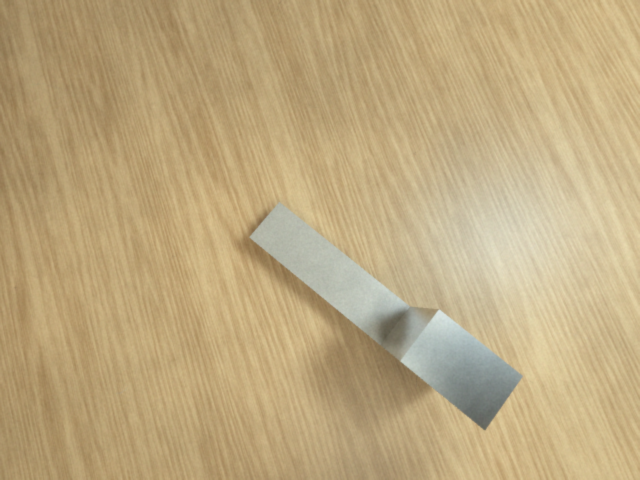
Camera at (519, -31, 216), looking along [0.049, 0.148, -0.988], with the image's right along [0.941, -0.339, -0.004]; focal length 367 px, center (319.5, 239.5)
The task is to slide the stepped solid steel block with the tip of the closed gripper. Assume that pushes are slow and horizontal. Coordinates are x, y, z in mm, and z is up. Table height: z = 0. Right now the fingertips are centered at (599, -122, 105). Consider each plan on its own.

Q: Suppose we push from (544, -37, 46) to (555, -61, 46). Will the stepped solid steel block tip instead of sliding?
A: No

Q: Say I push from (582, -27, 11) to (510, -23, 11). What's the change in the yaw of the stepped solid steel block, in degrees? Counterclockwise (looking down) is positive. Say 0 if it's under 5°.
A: 34

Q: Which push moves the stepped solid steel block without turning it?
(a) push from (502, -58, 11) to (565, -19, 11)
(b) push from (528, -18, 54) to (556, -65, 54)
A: (b)

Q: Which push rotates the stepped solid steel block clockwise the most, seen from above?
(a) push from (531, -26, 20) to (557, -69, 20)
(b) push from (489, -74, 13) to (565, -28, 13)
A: (b)
